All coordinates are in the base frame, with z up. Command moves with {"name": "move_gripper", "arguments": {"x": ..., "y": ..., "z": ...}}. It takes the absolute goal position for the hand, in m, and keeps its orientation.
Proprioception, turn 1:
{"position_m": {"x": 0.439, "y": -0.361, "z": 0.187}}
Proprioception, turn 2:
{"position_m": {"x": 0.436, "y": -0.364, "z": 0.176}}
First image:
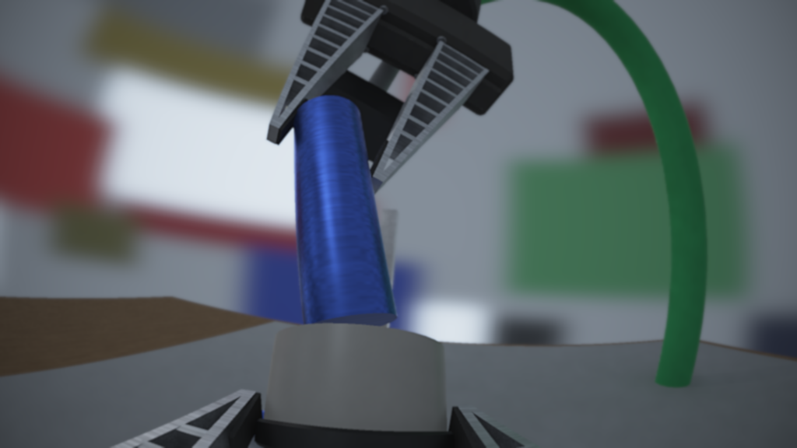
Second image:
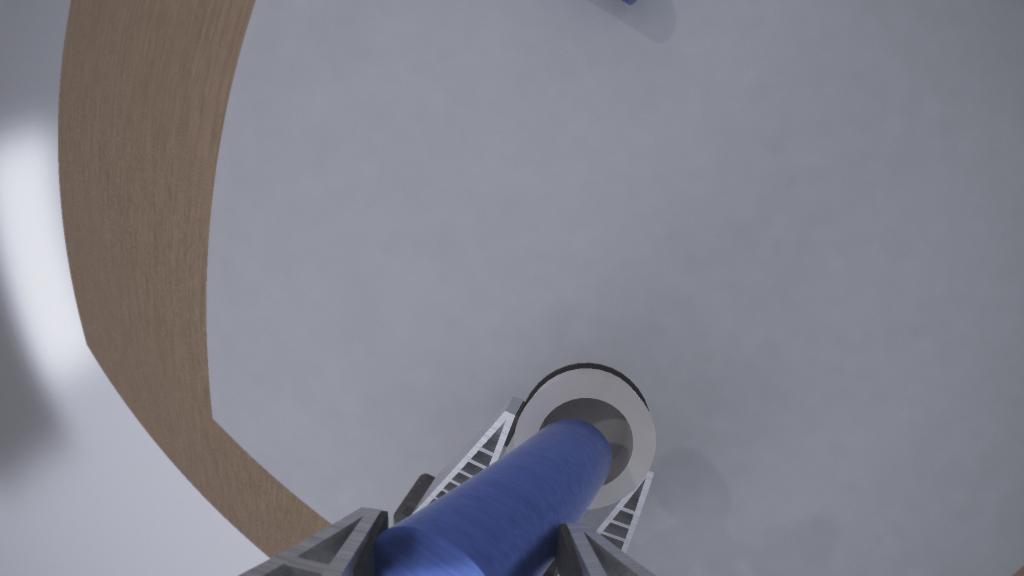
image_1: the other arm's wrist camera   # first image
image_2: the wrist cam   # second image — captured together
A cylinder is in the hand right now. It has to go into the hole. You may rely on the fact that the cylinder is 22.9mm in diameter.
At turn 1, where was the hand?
{"x": 0.439, "y": -0.361, "z": 0.187}
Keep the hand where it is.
{"name": "move_gripper", "arguments": {"x": 0.436, "y": -0.364, "z": 0.176}}
